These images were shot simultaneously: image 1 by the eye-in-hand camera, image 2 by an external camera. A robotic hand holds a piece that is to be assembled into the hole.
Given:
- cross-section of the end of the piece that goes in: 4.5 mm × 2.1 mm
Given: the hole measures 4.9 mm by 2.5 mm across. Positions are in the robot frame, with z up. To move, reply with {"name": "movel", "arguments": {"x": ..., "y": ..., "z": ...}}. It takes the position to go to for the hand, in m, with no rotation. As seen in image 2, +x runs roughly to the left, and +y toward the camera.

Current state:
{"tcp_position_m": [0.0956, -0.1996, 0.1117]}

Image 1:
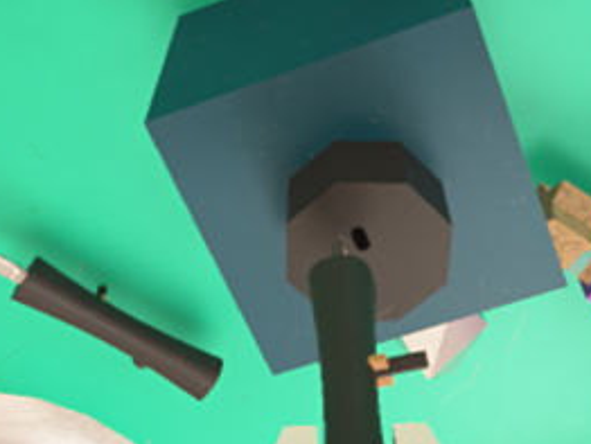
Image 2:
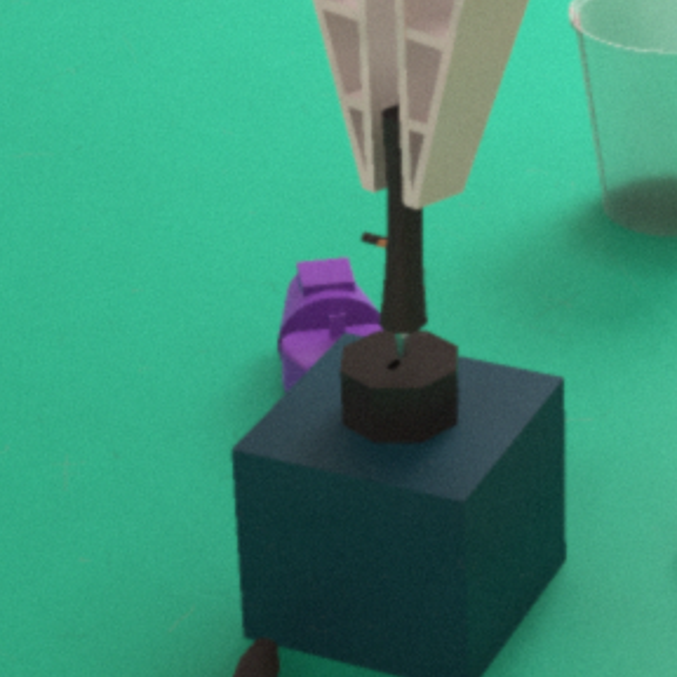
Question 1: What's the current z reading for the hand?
0.1117 m
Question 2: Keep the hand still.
{"name": "movel", "arguments": {"x": 0.0956, "y": -0.1996, "z": 0.1117}}
